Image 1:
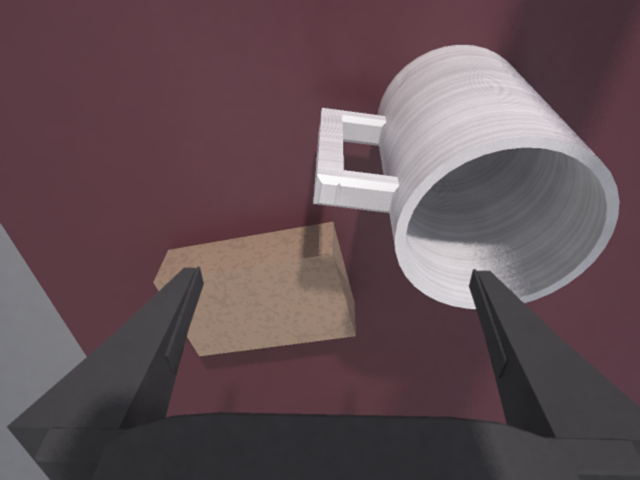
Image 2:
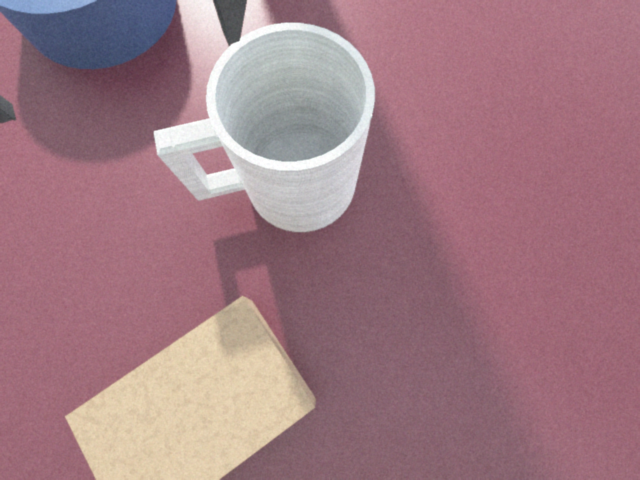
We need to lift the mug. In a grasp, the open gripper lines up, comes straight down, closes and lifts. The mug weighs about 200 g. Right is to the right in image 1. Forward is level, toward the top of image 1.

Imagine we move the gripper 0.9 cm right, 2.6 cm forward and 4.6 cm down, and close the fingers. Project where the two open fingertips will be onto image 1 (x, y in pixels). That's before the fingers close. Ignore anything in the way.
(249, 117) and (481, 116)

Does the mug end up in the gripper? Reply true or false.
false

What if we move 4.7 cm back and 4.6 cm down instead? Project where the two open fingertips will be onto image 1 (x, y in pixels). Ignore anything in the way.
(245, 284) and (421, 285)

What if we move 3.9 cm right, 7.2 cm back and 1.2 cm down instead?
(336, 393) and (526, 397)

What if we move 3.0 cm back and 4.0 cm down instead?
(239, 261) and (430, 263)

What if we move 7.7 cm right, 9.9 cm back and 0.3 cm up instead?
(430, 466) and (617, 471)

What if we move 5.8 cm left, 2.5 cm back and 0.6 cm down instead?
(40, 318) and (266, 321)

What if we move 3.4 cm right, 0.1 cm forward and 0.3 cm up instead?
(323, 281) and (603, 283)
